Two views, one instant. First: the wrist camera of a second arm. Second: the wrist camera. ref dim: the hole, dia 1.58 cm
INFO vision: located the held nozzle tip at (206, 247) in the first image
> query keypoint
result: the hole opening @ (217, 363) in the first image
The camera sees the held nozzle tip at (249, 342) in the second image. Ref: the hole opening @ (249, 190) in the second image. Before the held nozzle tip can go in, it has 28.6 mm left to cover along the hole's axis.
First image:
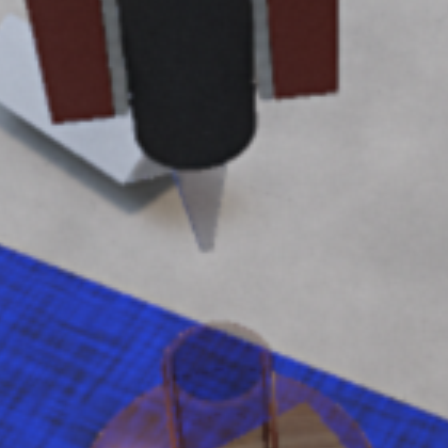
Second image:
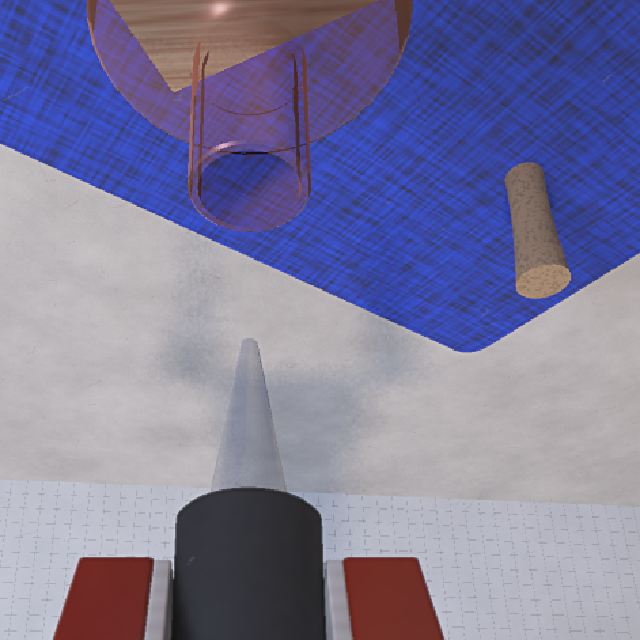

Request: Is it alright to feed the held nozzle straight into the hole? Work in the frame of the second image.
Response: Yes. It's lined up and straight, so push it straight in.
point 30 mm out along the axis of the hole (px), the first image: (206, 245)
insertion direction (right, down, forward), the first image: [0.08, 0.59, 0.80]
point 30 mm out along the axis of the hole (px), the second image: (249, 354)
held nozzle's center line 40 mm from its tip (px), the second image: (248, 625)
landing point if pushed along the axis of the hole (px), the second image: (249, 186)
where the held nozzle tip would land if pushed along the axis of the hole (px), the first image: (216, 360)
